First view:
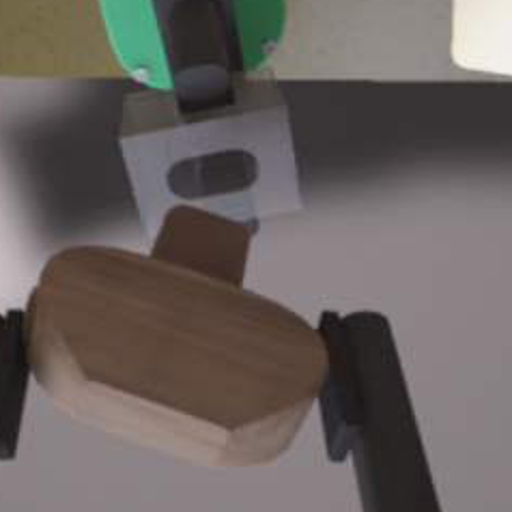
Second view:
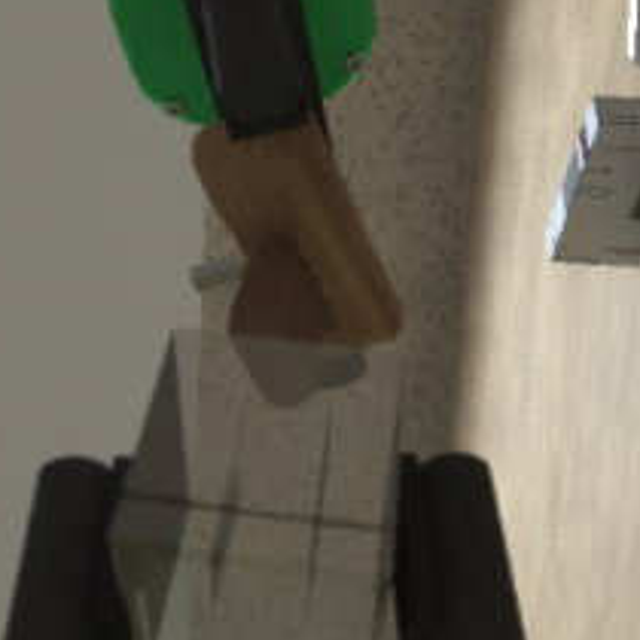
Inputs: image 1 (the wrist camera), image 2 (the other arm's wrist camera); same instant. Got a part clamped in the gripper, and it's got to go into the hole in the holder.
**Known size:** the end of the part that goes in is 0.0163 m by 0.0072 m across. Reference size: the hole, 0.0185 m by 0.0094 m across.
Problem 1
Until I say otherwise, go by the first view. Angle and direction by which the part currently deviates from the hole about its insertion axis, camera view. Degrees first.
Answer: 26.8° clockwise
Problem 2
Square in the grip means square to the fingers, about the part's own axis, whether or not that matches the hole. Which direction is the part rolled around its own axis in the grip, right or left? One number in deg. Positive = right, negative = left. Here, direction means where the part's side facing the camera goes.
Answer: 13.9
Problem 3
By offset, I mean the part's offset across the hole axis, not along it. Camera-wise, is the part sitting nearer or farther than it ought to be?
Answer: farther
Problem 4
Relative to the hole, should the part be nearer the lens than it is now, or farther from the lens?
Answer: Nearer
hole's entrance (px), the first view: [213, 175]
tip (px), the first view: [207, 227]
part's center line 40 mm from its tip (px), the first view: [158, 399]
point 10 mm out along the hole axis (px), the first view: [216, 200]
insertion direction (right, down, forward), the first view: [-0.01, -0.43, 0.90]
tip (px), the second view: [270, 360]
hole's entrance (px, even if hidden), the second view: [286, 437]
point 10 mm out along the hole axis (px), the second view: [298, 367]
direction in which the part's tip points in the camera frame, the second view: [-0.12, 0.48, -0.87]
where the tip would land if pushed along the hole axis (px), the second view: [252, 446]
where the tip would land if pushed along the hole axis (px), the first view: [204, 193]
